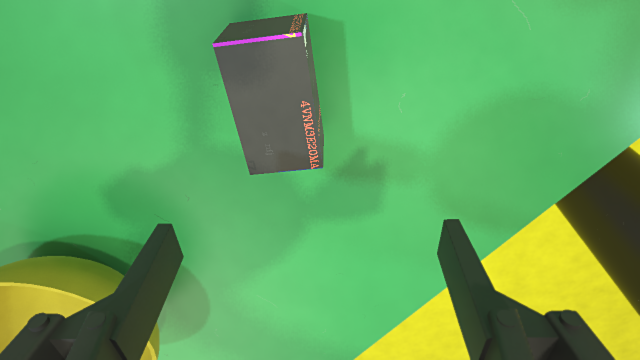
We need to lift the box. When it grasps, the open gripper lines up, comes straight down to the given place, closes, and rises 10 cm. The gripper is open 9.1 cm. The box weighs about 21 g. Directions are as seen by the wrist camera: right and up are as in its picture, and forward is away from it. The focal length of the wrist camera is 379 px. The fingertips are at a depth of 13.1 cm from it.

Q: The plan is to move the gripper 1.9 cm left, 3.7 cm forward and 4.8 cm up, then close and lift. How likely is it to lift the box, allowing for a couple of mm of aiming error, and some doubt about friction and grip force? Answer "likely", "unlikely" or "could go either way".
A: unlikely

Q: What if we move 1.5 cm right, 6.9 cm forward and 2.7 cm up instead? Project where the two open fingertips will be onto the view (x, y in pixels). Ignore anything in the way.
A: (255, 170) and (427, 166)

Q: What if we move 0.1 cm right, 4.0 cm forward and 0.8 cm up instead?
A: (214, 210) and (415, 207)

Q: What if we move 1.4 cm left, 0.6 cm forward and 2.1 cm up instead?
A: (147, 181) and (396, 176)

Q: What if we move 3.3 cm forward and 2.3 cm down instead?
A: (206, 281) and (415, 279)
